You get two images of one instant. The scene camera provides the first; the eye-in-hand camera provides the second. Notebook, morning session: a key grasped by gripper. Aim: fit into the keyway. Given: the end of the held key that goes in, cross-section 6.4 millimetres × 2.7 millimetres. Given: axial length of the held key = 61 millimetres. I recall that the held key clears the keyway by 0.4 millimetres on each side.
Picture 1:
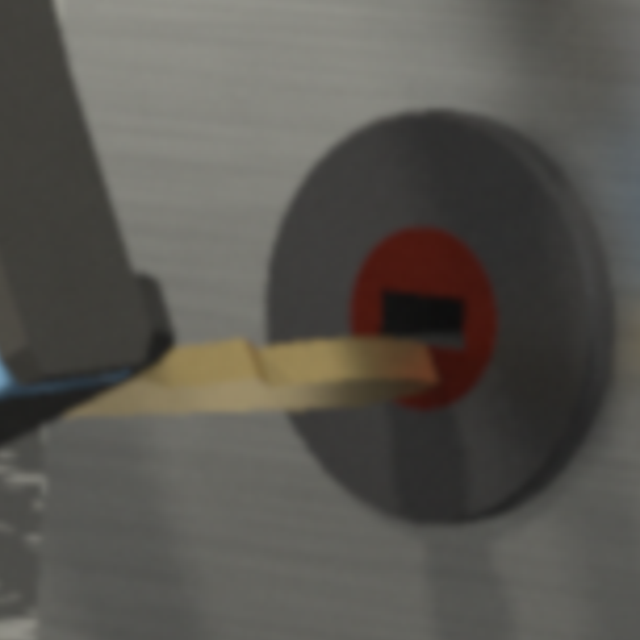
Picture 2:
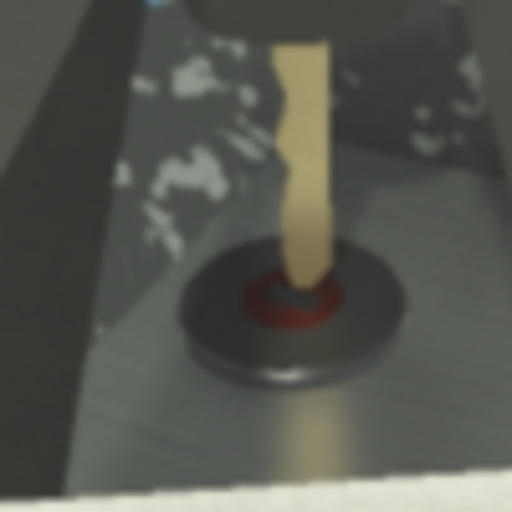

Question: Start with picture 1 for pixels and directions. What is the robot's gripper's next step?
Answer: Swing the key's back end 2° toward the bottom of the picture, pivoting on its tip. Twist it 27° clockwise, as seen from its back end. Shift the key 0.003 m toward the top of the picture. Then push it straight in.
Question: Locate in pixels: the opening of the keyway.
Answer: [422, 318]
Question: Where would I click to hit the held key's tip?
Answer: [420, 368]
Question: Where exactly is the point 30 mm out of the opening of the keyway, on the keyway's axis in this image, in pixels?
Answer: [129, 340]
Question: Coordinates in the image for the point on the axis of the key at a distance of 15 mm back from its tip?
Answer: [272, 373]
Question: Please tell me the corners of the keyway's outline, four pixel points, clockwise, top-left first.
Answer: [381, 287], [467, 297], [464, 349], [379, 338]
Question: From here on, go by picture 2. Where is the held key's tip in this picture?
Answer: [302, 280]
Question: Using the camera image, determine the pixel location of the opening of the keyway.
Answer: [292, 297]
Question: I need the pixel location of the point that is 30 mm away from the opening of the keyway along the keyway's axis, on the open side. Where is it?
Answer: [284, 76]
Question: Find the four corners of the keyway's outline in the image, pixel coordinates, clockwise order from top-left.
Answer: [272, 282], [324, 296], [312, 313], [259, 298]
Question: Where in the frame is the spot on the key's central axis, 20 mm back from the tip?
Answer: [301, 140]
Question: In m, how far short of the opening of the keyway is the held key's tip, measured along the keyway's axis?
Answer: 0.000 m
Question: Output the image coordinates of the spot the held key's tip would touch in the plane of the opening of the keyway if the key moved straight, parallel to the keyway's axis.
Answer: [302, 281]
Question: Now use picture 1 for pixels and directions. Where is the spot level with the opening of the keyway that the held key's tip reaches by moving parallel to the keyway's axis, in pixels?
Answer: [422, 368]
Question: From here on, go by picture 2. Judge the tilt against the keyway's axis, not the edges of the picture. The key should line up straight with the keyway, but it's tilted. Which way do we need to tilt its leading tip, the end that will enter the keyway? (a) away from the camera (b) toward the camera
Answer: b
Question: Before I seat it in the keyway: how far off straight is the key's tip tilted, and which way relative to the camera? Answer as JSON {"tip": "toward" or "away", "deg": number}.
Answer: {"tip": "away", "deg": 2}
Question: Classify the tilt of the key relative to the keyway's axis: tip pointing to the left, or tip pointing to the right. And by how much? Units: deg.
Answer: 1° left
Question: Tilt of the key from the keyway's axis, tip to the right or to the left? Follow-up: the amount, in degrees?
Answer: 1° left
